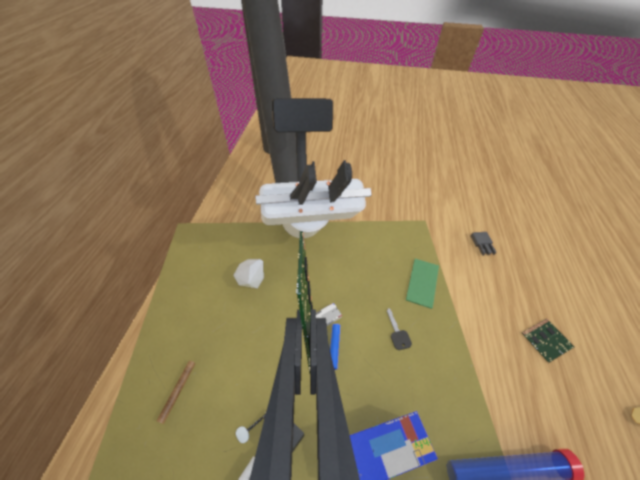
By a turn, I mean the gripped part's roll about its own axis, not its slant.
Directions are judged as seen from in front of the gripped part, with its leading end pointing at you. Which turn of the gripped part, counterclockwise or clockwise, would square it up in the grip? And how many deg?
counterclockwise, 6°
